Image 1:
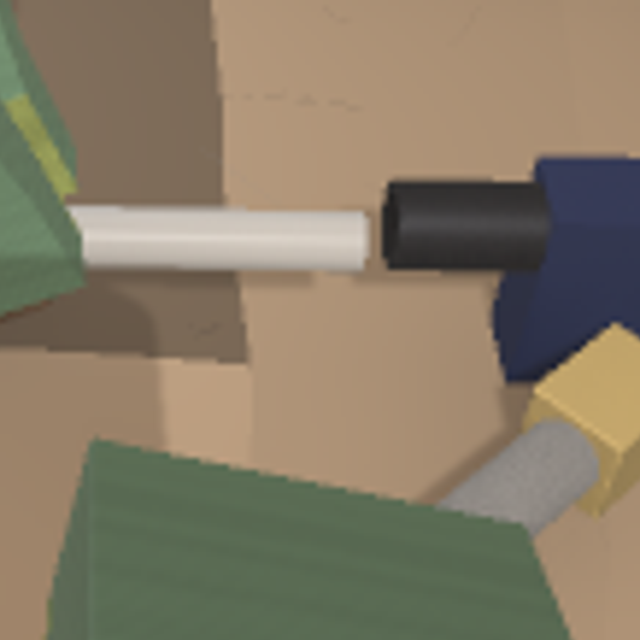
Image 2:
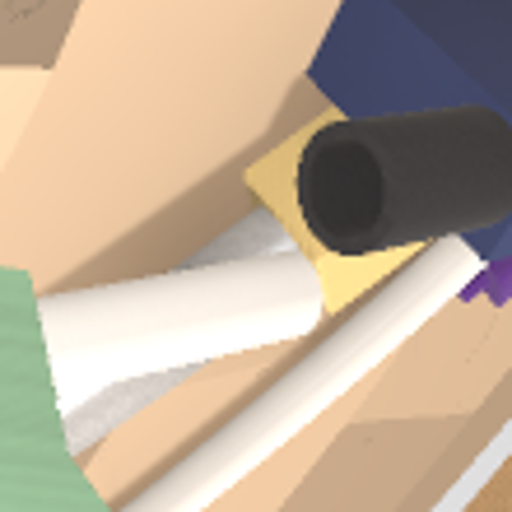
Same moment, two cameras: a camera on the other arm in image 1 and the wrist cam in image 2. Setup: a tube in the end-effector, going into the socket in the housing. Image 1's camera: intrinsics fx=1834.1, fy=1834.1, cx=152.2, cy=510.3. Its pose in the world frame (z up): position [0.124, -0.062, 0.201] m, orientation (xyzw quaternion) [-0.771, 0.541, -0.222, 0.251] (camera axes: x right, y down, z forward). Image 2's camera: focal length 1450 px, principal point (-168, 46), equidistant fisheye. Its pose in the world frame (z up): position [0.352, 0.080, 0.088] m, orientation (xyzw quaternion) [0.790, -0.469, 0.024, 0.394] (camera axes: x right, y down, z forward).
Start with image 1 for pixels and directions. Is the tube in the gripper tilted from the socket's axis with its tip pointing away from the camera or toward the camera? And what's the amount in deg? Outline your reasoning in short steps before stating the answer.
If it were straight, the tube would be seen about 79° from end-on
It's seen about 79° from end-on
Its tail end leans 79 - 79 = 0°
So: 0°

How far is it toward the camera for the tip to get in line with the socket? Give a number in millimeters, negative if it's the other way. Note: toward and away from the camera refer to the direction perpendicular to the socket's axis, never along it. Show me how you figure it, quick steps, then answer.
Image 1: tip at (361, 242), socket at (390, 224)
Image 2: tip at (290, 293), socket at (345, 188)
Let g be the gap along the axis, d the offset away from image 1's camera, and s the offset downward in image 1
s ≈ 2.5 mm
In image 1 it looks 3.9 mm out along the axis: 0.98 g + 0.21 d = 3.9
In image 2 it looks 8.9 mm across the axis (down is positive): -1.0 d - 0.1 s = 8.9
Solving: g = 5.9 mm, d = -9.2 mm
So: -9.2

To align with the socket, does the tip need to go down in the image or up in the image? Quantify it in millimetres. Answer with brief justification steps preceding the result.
Tip at (361, 242), socket at (390, 224)
Gap along the axis ≈ 6.0 mm
Pushed straight in, it lands at (404, 243)
Its miss has a component of 18.2 px down in the image
Scale that way ≈ 7.18 px/mm
Offset = 18.2 / 7.18 = 2.5 mm
So: Up, 2.5 mm

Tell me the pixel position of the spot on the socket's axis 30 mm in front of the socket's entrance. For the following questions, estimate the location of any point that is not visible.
(182, 220)

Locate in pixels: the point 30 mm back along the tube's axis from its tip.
(144, 237)

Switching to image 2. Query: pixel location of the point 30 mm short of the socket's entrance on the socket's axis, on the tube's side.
(106, 227)

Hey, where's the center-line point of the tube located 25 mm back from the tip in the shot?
(86, 338)

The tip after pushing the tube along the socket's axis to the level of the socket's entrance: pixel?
(332, 283)

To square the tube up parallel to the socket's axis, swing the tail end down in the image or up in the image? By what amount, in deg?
0°
